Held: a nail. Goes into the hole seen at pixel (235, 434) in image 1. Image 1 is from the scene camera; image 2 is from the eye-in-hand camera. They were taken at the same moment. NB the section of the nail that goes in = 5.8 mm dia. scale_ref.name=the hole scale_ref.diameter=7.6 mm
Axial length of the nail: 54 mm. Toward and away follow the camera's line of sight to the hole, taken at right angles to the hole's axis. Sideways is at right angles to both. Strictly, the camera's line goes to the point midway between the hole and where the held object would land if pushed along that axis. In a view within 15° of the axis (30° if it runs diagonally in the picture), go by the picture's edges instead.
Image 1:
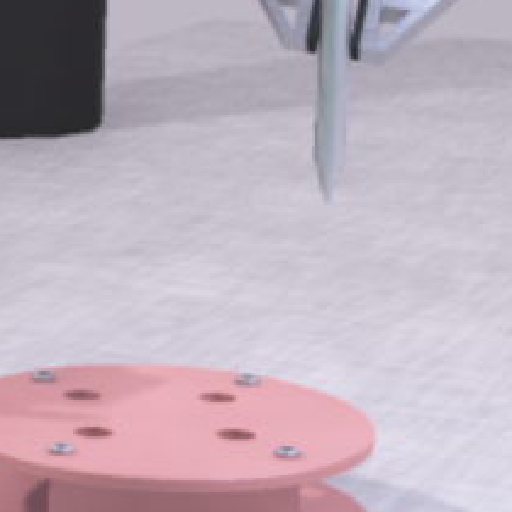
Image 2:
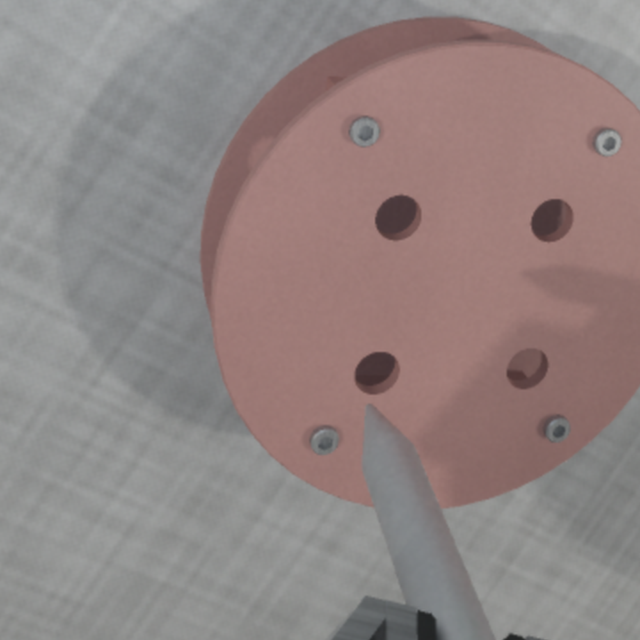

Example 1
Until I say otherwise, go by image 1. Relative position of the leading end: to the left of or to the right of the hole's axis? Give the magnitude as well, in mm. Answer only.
15.0 mm right

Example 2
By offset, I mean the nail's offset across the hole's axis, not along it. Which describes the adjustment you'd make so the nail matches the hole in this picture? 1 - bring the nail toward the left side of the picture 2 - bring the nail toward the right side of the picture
1

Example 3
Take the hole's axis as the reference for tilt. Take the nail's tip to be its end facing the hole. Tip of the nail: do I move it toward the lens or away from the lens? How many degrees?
Away from the lens, 3°

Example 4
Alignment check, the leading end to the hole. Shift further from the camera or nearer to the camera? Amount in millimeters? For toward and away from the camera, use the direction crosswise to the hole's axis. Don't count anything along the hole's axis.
6.3 mm nearer

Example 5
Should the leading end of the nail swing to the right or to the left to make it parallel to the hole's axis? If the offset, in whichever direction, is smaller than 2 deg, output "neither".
neither
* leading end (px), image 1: [326, 203]
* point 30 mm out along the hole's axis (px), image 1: [241, 278]
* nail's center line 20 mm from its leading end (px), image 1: [332, 96]
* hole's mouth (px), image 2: [398, 217]
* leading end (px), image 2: [369, 406]
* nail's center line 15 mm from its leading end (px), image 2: [406, 506]
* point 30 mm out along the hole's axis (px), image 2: [466, 311]
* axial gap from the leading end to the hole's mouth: 43.6 mm
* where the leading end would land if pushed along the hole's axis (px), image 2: [296, 240]
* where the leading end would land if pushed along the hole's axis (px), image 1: [317, 430]
